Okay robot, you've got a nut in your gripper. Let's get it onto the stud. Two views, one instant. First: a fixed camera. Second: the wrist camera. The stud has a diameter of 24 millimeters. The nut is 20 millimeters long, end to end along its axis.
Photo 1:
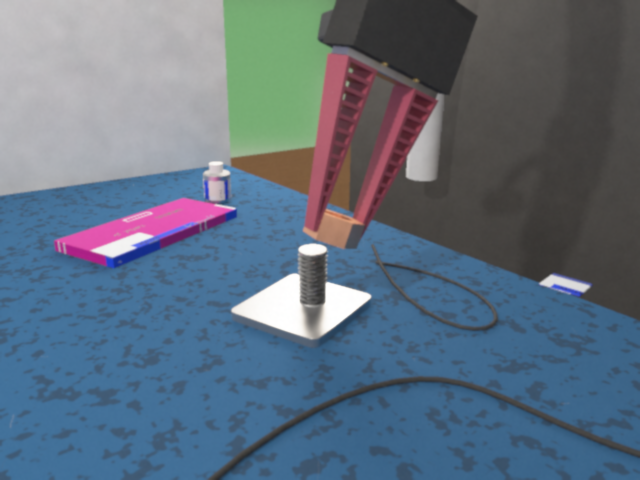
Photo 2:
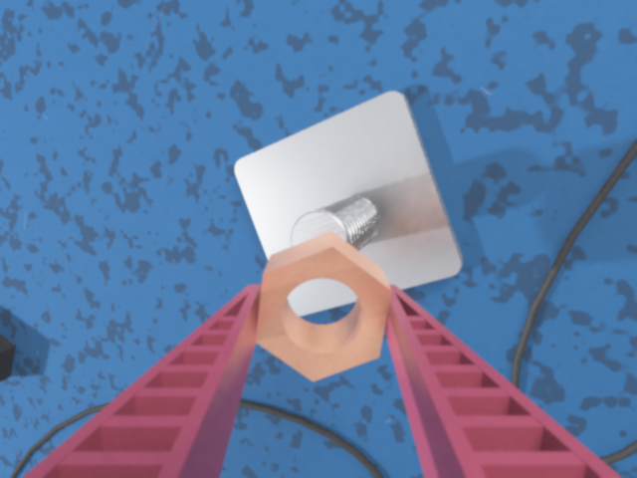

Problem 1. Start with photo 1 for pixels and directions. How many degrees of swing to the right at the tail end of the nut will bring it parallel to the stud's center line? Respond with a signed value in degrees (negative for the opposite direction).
-18
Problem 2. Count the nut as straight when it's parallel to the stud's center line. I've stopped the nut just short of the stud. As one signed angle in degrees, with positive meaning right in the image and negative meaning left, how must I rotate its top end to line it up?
-18°
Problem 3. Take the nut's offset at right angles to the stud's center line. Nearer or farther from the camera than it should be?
nearer
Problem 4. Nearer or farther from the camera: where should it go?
farther
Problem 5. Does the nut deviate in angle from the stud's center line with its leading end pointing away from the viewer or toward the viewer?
toward
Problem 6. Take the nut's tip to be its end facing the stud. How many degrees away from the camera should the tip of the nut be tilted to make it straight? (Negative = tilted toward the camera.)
11°
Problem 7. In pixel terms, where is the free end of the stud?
(312, 249)
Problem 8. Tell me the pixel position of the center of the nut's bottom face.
(329, 240)
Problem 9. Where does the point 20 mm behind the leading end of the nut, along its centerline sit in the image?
(337, 216)
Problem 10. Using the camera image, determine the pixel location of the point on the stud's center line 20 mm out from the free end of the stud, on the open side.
(312, 225)
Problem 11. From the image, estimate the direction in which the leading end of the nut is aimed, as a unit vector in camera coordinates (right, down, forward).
[-0.32, 0.94, 0.15]
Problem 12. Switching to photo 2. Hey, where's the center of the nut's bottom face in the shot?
(322, 292)
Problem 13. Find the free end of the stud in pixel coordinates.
(318, 242)
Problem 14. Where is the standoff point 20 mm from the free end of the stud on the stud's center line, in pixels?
(296, 255)
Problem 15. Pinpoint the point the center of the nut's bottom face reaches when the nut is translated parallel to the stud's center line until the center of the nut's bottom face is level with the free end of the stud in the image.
(333, 282)
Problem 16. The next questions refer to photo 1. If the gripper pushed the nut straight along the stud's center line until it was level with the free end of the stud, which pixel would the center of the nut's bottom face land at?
(329, 253)
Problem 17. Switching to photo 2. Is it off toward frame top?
No
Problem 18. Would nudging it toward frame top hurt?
No
